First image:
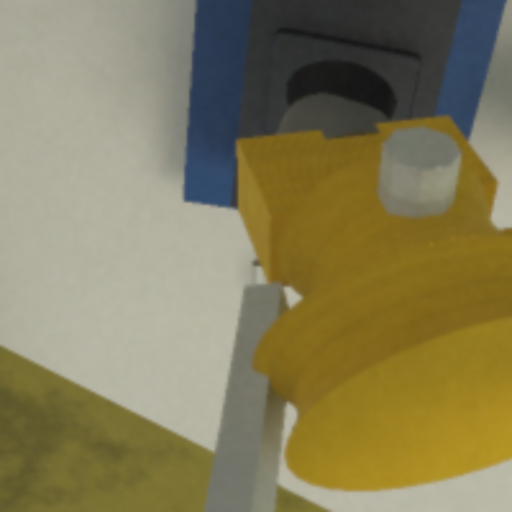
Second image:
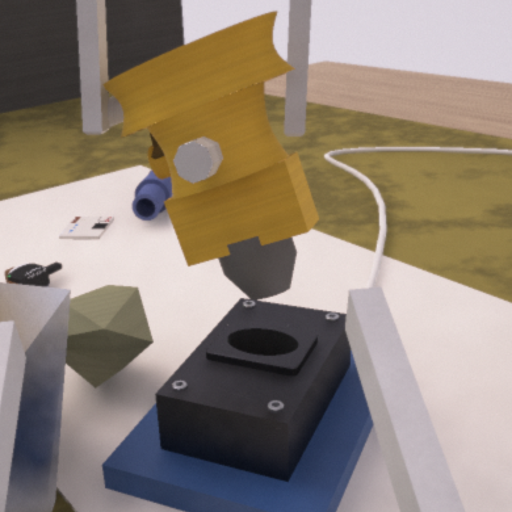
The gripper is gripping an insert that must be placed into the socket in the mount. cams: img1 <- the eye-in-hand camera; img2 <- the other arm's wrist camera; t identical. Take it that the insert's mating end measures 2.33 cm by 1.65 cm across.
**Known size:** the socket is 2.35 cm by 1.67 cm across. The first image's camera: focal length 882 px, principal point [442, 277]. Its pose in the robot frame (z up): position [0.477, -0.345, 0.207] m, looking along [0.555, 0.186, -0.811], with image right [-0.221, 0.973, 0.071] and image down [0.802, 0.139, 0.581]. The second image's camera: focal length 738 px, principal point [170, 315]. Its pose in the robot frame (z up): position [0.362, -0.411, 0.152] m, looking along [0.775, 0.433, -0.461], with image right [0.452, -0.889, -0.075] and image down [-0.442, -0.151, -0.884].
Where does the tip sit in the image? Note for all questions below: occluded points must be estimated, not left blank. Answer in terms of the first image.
[317, 115]

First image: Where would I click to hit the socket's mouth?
[341, 98]

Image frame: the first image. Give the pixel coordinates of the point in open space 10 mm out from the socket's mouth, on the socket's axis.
[340, 119]

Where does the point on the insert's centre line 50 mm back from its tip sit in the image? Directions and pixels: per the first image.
[417, 289]

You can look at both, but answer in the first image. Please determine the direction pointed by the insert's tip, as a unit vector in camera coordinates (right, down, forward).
[-0.39, -0.65, 0.65]

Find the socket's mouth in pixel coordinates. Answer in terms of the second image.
[262, 341]

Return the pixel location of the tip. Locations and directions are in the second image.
[270, 293]

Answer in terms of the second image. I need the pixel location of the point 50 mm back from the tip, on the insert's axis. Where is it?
[214, 132]

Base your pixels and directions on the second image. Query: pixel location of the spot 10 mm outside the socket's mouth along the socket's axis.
[261, 313]

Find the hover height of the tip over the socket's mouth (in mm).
20 mm

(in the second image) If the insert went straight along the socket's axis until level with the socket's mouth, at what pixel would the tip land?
[271, 351]

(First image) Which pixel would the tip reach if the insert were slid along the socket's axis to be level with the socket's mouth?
[322, 72]

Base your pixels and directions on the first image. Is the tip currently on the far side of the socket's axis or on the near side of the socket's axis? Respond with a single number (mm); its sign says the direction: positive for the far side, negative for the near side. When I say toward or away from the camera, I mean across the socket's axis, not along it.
-5

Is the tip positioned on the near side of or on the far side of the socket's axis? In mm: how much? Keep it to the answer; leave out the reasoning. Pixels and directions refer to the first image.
Near side, 5 mm

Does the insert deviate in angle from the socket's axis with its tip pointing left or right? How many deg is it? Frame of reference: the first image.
Left, 20°

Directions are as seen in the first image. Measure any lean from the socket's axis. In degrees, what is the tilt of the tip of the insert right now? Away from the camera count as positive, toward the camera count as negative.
-6°

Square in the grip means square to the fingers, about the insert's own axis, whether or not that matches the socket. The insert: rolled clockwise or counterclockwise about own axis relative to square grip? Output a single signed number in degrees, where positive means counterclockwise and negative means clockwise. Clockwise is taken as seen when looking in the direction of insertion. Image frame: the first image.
-14

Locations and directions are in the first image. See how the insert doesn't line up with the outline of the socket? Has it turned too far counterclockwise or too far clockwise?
counterclockwise
